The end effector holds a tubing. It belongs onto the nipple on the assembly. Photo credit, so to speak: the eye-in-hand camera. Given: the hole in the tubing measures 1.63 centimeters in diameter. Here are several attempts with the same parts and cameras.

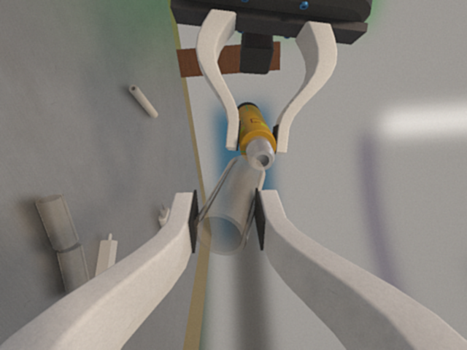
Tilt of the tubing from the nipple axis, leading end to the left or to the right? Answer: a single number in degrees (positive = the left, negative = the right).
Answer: -16
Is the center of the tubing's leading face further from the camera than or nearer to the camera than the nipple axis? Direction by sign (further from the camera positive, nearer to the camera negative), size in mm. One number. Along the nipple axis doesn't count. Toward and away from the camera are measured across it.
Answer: -4
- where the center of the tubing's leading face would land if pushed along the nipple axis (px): (243, 159)

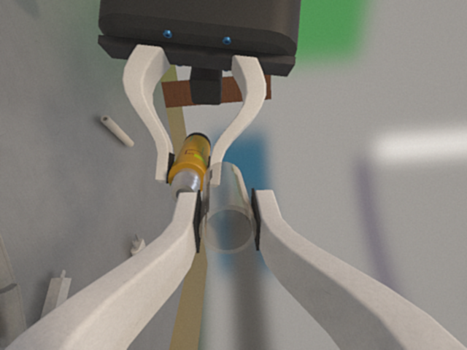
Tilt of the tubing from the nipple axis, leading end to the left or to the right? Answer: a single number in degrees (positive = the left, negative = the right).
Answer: 1
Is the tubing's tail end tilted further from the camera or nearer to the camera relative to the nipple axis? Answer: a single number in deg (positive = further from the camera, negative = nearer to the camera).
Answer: -3
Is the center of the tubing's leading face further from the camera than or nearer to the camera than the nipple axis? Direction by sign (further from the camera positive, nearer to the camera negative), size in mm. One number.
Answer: -13
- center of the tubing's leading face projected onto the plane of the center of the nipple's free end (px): (222, 178)

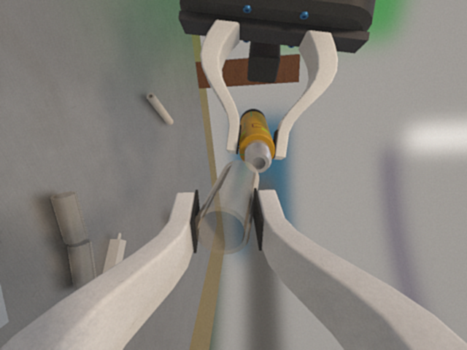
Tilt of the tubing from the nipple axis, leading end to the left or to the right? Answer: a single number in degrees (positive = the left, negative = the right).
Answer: -7
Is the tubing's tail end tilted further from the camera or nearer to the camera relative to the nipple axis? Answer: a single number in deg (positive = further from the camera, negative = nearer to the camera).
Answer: -5
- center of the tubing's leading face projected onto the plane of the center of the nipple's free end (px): (240, 163)

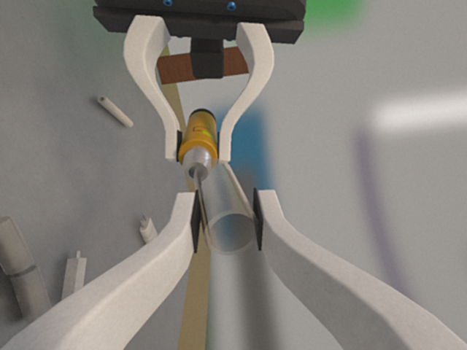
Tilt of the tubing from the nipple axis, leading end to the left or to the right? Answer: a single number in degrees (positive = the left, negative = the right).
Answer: 8
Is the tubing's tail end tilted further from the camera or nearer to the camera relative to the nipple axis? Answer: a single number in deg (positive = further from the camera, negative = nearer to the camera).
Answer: -4
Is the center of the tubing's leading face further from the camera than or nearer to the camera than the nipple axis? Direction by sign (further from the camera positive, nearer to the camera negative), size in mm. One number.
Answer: -2
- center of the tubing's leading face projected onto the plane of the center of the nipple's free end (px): (213, 170)

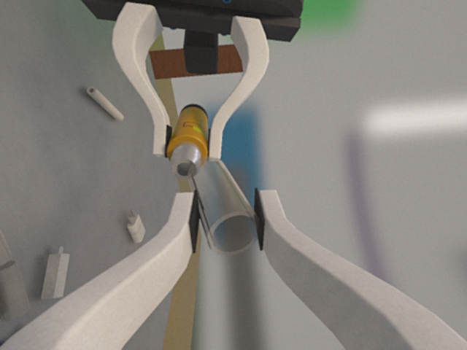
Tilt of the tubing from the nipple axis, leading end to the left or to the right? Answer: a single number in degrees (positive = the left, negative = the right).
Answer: 12
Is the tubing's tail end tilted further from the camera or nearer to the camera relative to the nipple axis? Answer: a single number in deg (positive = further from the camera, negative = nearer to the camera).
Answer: -3
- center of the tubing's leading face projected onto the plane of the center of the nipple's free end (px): (207, 170)

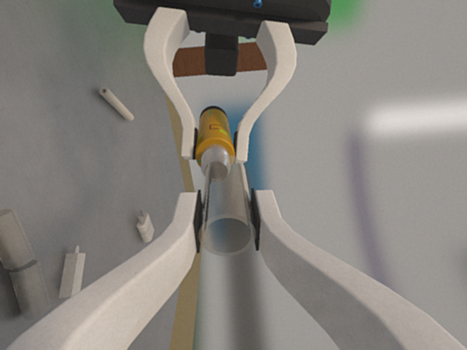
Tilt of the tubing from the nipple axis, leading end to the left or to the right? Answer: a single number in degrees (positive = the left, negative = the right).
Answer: -2
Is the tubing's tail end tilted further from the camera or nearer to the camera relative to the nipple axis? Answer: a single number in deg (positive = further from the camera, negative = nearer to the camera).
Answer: 0
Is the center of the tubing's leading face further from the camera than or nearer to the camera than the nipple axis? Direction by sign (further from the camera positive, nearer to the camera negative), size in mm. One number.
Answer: -1
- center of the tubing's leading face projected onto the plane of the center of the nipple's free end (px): (225, 169)

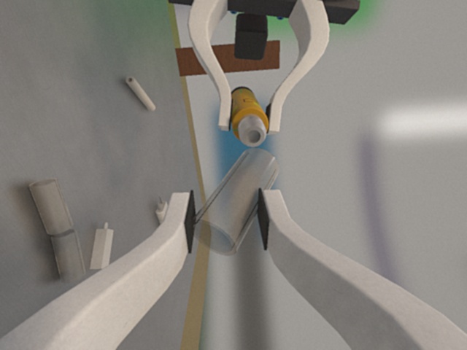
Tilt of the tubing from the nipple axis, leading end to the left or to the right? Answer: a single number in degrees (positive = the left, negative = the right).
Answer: -32
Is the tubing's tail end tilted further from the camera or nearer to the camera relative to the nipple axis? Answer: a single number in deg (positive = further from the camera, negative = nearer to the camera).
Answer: 3
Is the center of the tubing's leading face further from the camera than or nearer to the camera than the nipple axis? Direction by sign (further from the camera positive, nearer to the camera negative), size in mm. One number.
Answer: 5
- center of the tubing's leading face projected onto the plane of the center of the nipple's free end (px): (254, 145)
